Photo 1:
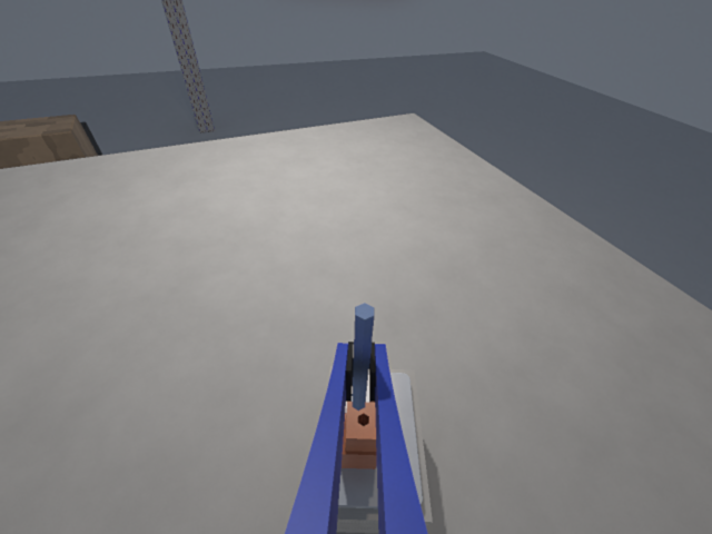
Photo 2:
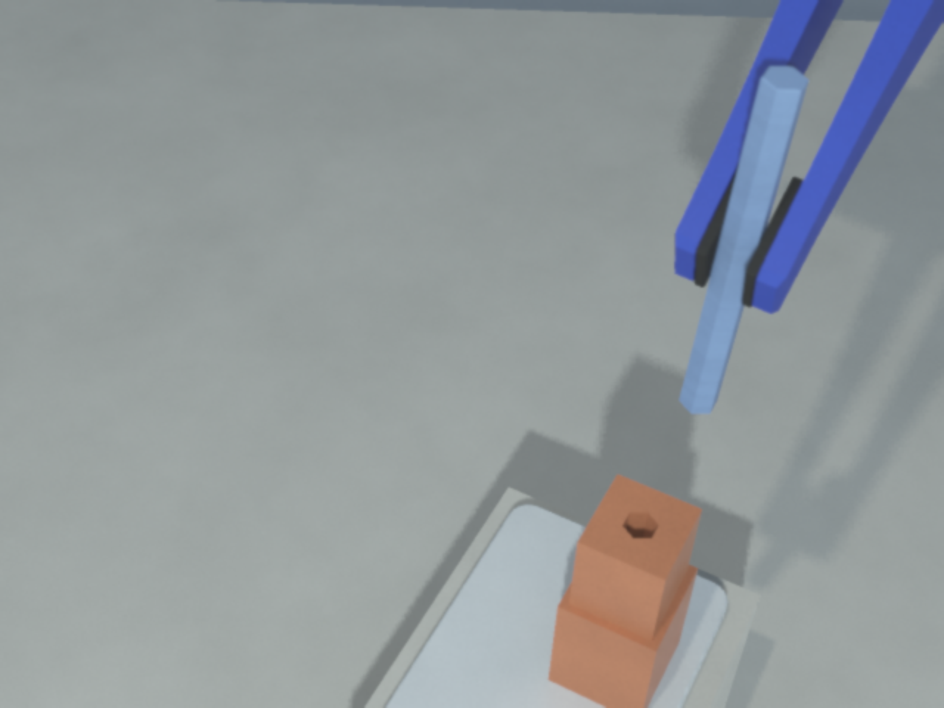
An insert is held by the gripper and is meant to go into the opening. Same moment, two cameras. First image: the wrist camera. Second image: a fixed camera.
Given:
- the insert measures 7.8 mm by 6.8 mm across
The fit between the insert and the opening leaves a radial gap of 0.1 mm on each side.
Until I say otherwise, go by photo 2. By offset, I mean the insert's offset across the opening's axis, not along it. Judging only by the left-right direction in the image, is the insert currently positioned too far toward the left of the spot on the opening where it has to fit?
No
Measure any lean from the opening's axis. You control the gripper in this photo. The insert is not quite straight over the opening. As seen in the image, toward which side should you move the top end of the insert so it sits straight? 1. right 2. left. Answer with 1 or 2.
2
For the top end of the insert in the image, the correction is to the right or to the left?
left
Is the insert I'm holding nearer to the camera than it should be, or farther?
It's farther than it should be.
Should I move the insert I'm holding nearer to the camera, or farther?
I should move it nearer.
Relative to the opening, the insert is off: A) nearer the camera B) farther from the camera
B
